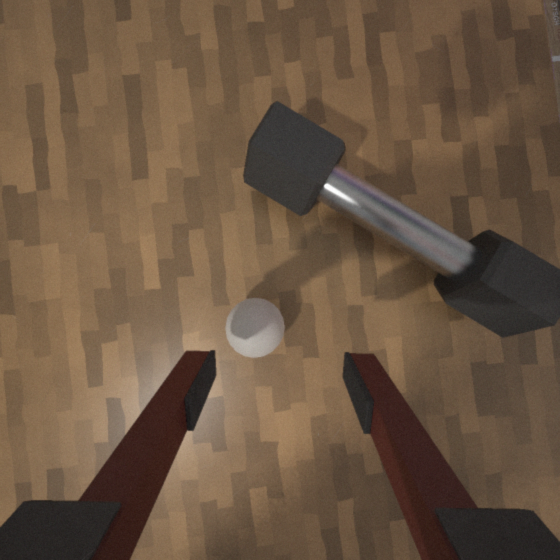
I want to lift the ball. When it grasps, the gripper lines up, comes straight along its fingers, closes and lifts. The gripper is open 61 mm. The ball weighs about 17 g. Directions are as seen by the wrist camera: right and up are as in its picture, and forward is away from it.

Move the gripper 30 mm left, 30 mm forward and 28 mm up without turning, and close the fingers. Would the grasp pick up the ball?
No

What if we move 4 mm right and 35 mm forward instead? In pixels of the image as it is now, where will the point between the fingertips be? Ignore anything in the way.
(286, 344)

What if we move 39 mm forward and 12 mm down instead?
(279, 362)

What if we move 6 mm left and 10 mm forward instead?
(268, 357)

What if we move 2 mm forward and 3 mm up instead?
(279, 357)

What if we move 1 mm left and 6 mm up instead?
(277, 350)

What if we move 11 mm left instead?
(257, 363)

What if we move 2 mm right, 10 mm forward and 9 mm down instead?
(283, 374)
